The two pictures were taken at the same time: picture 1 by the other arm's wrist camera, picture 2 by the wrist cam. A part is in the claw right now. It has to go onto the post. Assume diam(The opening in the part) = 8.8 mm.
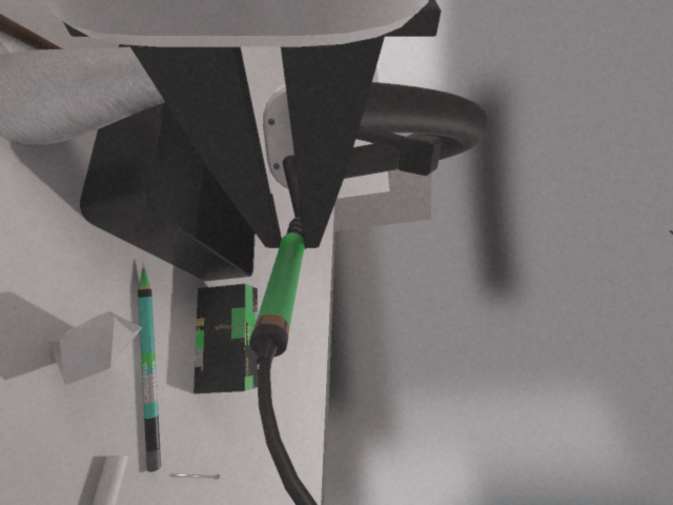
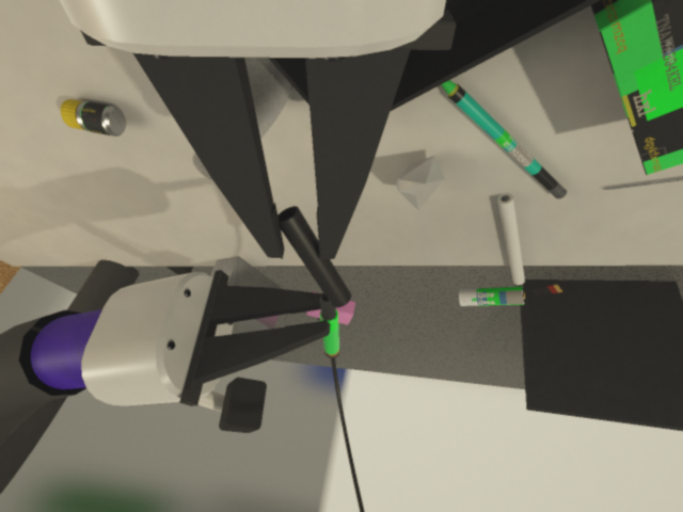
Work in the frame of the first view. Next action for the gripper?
Tilt the part's rear end 20 degrees right and 21 degrees to the far side, pivoting on its leading end. Move the part 6.3 mm left and 6.3 mm to the near side. Then push it straight on.
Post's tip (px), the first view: (298, 222)
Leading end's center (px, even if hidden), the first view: (309, 231)
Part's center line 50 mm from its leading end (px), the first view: (292, 167)
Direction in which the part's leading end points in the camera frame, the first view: [0.25, 0.81, -0.53]
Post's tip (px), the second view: (327, 296)
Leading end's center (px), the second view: (341, 299)
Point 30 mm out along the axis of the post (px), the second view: (324, 264)
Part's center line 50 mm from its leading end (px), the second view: (292, 222)
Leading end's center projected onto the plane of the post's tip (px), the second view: (341, 304)
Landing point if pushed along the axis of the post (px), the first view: (308, 236)

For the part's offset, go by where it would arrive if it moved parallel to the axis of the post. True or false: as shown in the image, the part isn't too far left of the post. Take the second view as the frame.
True

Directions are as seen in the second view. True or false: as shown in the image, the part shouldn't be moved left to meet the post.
False
